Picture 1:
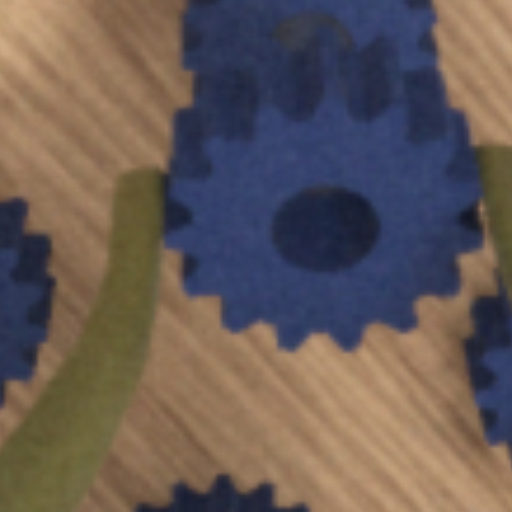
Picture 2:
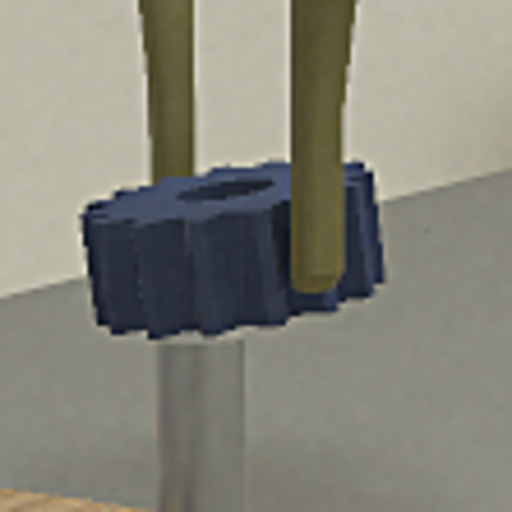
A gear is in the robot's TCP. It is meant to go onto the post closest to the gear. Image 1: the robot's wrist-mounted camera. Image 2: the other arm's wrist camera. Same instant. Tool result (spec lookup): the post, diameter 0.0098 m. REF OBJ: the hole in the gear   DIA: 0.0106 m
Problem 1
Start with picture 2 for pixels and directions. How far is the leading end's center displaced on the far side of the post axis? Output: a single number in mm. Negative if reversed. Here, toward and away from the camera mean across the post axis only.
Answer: 2.3
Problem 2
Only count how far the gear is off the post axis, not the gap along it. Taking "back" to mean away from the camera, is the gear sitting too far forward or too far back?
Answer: too far back
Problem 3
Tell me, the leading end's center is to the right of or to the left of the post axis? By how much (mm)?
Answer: 4.3 mm right
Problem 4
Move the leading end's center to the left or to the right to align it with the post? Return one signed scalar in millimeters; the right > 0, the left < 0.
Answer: -4.3
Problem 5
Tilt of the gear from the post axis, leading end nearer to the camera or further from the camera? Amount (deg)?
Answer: 3.1 degrees further
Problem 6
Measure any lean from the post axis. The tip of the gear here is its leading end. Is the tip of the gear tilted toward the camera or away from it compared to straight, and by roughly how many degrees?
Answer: Away from the camera, 3.1°
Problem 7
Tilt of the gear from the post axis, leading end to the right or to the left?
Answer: right
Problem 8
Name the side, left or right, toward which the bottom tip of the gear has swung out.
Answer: right
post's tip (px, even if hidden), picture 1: (323, 178)
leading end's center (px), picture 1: (318, 153)
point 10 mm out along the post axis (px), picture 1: (328, 230)
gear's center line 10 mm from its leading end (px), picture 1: (324, 217)
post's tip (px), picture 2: (199, 336)
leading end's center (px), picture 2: (239, 299)
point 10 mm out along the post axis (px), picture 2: (198, 242)
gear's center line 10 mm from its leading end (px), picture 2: (227, 207)
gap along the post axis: 3.5 mm
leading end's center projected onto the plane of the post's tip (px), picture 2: (239, 331)
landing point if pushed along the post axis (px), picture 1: (317, 136)
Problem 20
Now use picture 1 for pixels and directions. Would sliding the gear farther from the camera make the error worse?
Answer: No
